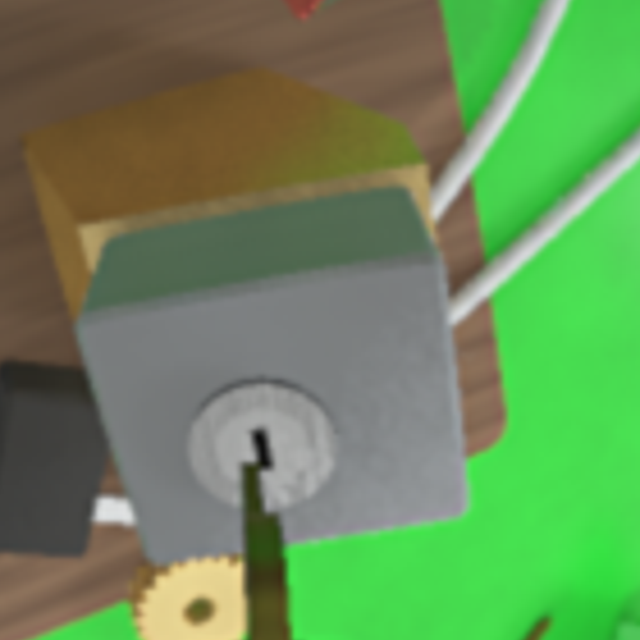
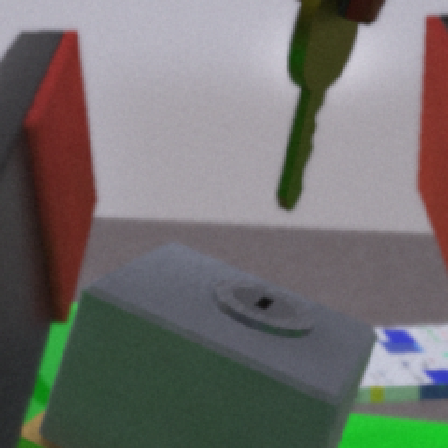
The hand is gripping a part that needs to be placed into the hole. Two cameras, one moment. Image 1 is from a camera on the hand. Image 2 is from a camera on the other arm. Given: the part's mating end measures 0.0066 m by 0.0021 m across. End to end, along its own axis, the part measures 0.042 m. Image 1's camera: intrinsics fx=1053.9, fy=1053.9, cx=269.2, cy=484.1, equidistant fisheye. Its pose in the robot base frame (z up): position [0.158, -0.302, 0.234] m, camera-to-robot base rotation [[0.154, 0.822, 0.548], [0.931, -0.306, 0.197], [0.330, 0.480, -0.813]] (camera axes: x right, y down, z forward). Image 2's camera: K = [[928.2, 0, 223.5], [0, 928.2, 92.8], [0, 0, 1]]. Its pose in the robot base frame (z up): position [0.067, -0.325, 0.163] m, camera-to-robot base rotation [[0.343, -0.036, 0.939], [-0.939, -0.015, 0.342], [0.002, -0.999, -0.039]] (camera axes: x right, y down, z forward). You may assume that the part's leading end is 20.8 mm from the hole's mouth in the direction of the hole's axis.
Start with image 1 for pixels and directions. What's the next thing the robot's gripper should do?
Tilt the part's tail end 3 degrees left and 9 degrees away from the camera, pivoting on its tip. Roll it 10 degrees counterclockwise, as seen from its tail end. Shift the part 2 mm right and 9 mm away from the camera. Then guide it straight in.
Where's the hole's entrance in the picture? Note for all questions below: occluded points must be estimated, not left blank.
[262, 449]
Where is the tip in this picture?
[249, 477]
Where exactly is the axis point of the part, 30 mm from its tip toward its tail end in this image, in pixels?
[264, 620]
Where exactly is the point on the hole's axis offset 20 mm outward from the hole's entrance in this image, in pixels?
[264, 539]
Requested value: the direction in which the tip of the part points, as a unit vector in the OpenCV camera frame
[-0.06, -0.43, 0.90]
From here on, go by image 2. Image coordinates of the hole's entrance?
[264, 303]
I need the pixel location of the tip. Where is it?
[286, 208]
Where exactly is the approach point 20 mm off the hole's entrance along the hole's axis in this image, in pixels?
[298, 204]
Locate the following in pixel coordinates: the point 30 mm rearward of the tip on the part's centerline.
[324, 43]
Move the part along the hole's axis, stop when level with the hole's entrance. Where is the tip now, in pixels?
[249, 316]
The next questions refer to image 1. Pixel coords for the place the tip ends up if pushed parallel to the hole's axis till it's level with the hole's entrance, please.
[248, 388]
